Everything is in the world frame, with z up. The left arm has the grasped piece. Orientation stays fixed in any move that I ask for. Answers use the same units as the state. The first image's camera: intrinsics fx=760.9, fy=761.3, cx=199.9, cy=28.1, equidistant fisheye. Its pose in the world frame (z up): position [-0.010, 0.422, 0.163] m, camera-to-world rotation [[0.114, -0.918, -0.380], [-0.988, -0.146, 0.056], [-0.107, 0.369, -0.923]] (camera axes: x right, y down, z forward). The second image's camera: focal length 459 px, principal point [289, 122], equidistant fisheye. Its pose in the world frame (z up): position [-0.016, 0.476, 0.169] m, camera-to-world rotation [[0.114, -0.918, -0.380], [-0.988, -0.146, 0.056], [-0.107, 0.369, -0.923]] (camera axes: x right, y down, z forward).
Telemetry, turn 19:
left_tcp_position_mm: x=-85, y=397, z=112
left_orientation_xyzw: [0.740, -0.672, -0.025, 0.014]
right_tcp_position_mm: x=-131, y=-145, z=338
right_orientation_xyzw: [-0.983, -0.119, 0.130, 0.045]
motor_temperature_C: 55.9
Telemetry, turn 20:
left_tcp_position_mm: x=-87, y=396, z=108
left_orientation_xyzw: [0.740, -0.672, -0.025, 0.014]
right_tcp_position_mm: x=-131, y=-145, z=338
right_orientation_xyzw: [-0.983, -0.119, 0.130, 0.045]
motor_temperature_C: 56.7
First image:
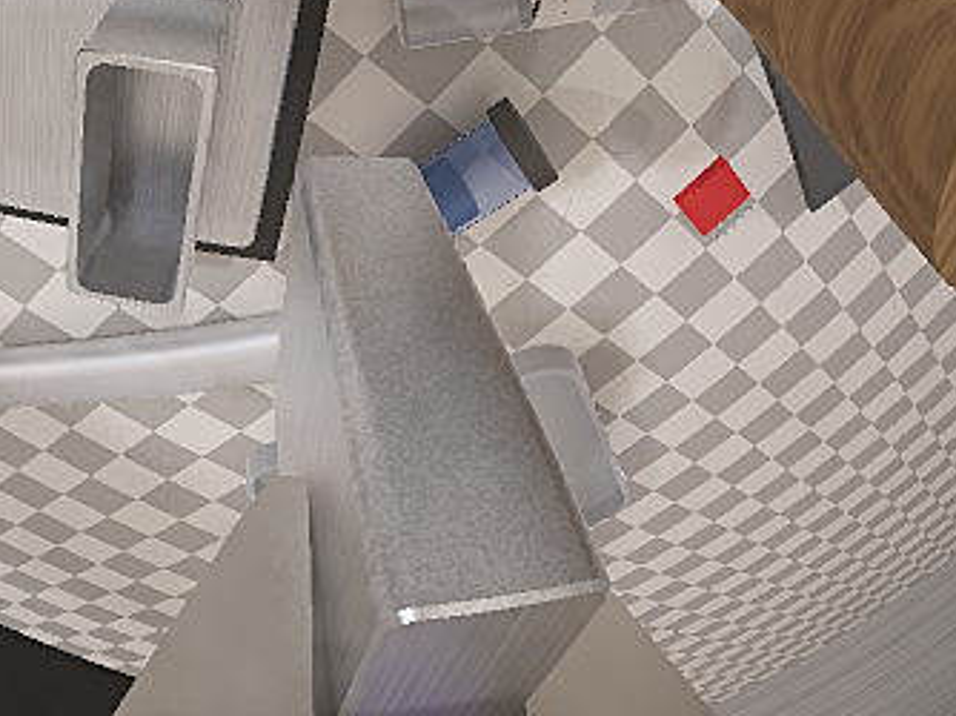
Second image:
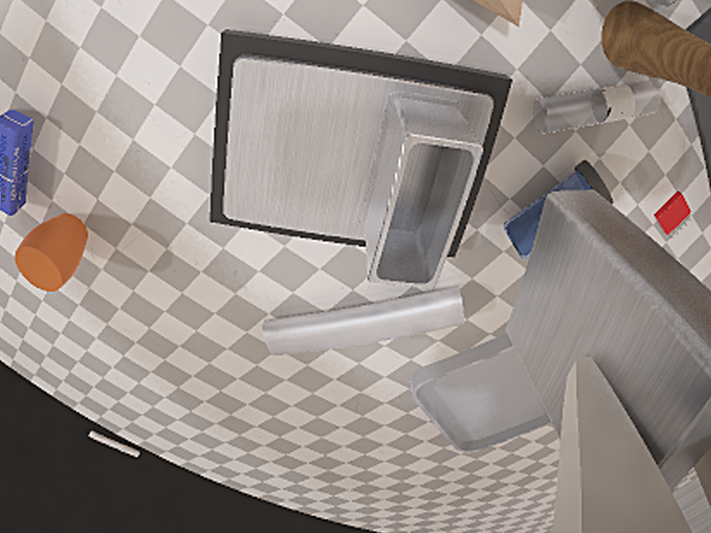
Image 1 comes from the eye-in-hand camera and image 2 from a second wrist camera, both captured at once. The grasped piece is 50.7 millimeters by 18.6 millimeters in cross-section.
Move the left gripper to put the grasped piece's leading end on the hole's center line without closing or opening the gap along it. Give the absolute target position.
x=-89, y=434, z=108
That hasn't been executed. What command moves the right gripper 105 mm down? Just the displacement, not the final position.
x=0, y=0, z=-105
